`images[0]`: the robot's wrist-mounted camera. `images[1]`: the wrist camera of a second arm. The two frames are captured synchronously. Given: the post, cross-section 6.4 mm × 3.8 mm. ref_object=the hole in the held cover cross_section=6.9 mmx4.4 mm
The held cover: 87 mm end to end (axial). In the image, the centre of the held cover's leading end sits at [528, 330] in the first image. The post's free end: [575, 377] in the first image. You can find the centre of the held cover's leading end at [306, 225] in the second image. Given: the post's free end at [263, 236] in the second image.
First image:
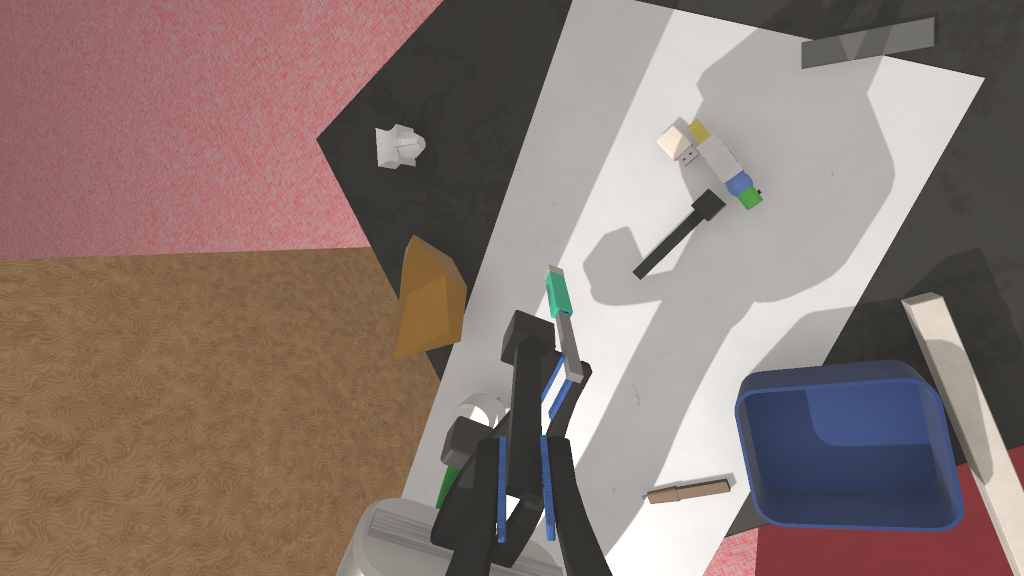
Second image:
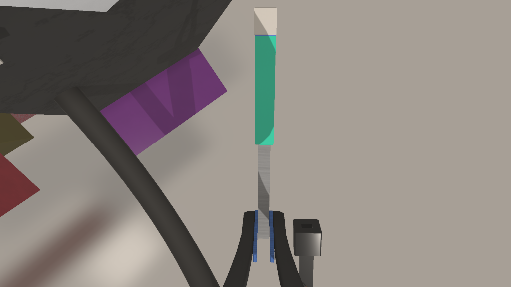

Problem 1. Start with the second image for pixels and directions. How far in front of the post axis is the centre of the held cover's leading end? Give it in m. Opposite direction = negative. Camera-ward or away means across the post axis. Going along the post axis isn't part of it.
-0.016
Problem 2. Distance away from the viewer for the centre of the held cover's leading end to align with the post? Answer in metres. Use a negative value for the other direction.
-0.016
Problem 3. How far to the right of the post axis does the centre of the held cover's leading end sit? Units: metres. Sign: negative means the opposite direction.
0.026
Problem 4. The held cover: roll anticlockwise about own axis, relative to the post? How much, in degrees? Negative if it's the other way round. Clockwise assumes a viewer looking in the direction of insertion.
0
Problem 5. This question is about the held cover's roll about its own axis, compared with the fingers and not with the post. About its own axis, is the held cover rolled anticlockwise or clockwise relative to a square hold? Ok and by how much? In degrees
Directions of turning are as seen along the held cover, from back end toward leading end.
Clockwise, 24°
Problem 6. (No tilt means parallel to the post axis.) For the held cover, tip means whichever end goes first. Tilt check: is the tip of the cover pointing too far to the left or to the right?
left
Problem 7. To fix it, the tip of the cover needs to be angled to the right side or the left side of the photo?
It needs to be angled to the right side.
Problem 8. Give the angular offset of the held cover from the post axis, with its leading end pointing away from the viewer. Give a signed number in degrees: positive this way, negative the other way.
1
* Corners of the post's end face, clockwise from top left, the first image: [570, 371], [583, 376], [580, 383], [566, 378]
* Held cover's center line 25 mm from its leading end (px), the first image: [527, 363]
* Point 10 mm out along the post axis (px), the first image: [577, 391]
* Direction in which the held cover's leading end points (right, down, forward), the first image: [0.04, -0.39, 0.92]
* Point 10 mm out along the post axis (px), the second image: [263, 249]
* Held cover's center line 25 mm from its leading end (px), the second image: [306, 257]
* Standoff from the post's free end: 0.002 m
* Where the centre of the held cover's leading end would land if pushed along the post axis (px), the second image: [307, 223]
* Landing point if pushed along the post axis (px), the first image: [528, 329]
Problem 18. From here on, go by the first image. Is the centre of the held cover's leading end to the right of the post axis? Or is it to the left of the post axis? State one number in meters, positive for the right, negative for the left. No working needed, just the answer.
-0.016
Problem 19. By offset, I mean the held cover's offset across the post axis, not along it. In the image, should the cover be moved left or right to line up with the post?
Right
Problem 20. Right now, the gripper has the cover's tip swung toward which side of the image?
Right
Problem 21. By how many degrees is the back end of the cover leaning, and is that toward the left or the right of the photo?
3°, toward the left.
